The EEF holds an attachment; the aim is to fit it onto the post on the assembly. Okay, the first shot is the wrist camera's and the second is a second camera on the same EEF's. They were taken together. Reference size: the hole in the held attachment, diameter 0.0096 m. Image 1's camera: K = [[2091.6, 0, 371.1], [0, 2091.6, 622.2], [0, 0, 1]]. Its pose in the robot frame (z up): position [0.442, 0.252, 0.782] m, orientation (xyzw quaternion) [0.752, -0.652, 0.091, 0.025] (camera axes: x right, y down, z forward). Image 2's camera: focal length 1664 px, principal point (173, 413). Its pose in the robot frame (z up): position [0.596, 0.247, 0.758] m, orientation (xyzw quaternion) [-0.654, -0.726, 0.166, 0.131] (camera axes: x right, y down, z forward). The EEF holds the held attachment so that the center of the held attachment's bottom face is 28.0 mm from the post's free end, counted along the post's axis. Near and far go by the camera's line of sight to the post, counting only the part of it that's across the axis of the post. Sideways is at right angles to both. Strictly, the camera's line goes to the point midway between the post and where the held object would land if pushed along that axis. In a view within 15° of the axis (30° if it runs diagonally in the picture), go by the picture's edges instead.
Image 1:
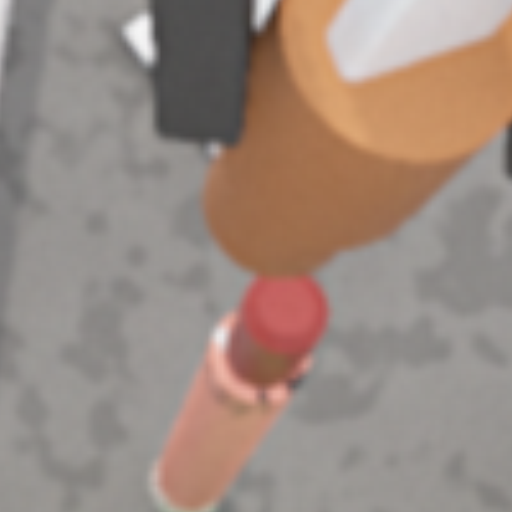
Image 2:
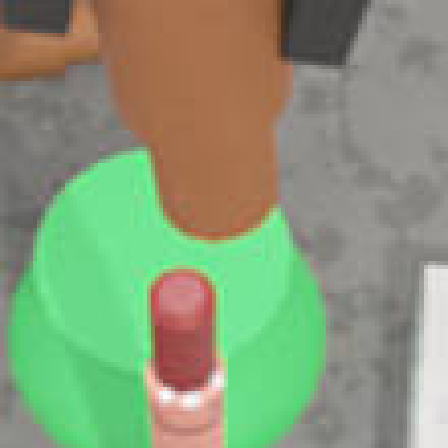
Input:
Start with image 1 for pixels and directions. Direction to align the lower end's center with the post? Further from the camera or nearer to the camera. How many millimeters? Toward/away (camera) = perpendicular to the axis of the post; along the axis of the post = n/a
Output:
0 mm

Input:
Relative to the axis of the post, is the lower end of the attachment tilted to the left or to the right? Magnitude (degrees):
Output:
4.2° left

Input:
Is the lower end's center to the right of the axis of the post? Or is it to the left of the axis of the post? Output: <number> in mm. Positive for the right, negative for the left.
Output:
-5

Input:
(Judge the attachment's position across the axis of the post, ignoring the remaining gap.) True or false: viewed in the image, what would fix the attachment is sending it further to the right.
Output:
True

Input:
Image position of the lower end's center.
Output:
(277, 205)

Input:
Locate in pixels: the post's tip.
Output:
(287, 307)

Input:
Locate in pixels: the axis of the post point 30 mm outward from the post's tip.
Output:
(331, 229)

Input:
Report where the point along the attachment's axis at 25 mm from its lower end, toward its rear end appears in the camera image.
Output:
(341, 122)

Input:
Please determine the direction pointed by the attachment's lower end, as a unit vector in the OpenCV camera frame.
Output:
[-0.24, 0.07, 0.97]

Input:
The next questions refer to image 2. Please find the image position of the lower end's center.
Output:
(217, 191)

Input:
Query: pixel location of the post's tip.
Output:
(181, 292)

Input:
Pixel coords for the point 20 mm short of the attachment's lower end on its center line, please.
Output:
(202, 84)

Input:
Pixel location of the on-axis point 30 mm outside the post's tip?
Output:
(175, 163)

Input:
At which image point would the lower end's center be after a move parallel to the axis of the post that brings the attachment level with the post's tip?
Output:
(218, 309)

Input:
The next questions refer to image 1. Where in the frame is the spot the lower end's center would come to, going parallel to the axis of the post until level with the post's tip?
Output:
(243, 280)
